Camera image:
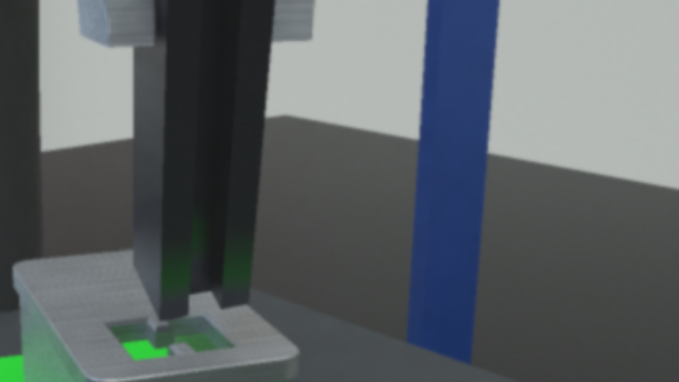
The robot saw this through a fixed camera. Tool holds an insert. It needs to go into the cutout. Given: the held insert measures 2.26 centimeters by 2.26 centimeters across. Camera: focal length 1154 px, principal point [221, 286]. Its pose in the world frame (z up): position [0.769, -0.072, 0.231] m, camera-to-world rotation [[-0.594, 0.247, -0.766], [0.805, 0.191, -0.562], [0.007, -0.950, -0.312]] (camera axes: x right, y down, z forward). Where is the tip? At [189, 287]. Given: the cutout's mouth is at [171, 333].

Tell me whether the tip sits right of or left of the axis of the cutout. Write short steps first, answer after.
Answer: Tip at [189, 287], cutout at [171, 333]
Gap along the axis ≈ 12.2 mm
Pushed straight in, it lands at [189, 333]
Its miss has a component of 18.5 px right
Scale that way ≈ 4.01 px/mm
Offset = 18.5 / 4.01 = 4.6 mm
=> right

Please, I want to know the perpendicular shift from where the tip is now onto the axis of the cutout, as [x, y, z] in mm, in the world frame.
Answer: [2.9, -3.6, 0.0]

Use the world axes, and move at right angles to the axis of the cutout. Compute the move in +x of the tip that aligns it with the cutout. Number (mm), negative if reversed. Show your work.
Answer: Move right ≈ -4.6 mm, along [-0.62, 0.78, 0.00]
Move away from the camera ≈ -0.1 mm, along [-0.78, -0.62, 0.00]
x: -4.6 × -0.62 + -0.1 × -0.78 = 2.9 mm
=> 2.9

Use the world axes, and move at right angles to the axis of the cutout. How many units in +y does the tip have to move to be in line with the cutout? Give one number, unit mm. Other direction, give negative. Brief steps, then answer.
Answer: Move right ≈ -4.6 mm, along [-0.62, 0.78, 0.00]
Move away from the camera ≈ -0.1 mm, along [-0.78, -0.62, 0.00]
y: -4.6 × 0.78 + -0.1 × -0.62 = -3.5 mm
=> -3.5

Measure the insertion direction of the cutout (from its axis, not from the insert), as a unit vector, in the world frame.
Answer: [0.00, 0.00, -1.00]

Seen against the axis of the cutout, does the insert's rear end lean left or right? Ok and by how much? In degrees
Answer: right, 2°

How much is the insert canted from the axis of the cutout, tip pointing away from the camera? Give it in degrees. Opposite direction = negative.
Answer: 22

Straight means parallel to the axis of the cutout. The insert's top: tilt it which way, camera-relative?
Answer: Away from the camera.

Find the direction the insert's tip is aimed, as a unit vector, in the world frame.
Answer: [-0.27, -0.25, -0.93]

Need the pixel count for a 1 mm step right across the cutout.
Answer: 4.0
